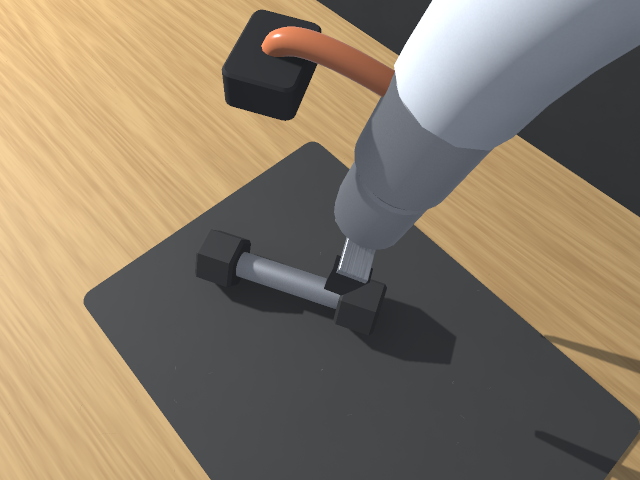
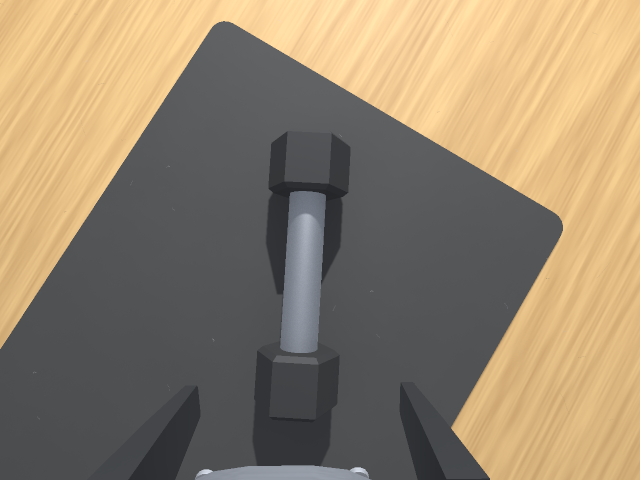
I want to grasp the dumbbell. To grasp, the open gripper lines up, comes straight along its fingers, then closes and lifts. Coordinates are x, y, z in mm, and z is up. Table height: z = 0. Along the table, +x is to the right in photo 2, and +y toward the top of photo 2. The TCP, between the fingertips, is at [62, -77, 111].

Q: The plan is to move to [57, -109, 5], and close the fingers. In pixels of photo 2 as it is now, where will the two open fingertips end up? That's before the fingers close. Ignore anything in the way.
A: [246, 386] and [358, 384]

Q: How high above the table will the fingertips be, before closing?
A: 5 mm

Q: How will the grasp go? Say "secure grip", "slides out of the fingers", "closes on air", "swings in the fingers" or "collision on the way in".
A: swings in the fingers

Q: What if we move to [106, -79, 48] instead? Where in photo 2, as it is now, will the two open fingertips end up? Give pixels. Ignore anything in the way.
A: [315, 359] and [452, 357]

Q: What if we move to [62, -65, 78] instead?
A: [224, 348] and [384, 345]

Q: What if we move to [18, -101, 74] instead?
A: [137, 420] and [294, 417]

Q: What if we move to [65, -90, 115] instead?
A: [202, 439] and [409, 436]

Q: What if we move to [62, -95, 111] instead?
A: [198, 449] and [400, 446]

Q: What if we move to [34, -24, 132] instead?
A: [98, 263] and [327, 259]

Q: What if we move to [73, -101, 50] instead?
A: [256, 400] and [395, 398]

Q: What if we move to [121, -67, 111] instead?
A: [350, 375] and [551, 372]
